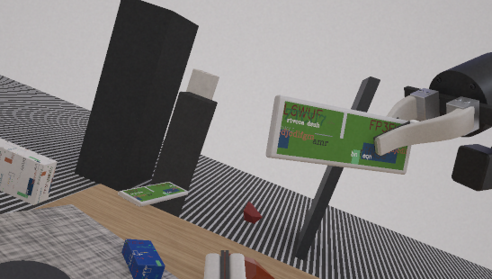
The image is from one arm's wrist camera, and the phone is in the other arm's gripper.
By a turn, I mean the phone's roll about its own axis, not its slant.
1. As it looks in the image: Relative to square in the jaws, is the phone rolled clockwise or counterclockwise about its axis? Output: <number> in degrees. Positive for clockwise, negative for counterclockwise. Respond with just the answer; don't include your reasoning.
-12
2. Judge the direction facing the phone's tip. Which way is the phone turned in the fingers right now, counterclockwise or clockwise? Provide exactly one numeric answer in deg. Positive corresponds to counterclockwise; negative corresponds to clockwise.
12
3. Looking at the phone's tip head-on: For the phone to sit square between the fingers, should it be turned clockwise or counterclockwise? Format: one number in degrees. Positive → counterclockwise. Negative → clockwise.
-12
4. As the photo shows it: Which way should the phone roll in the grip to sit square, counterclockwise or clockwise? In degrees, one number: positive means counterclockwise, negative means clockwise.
-12
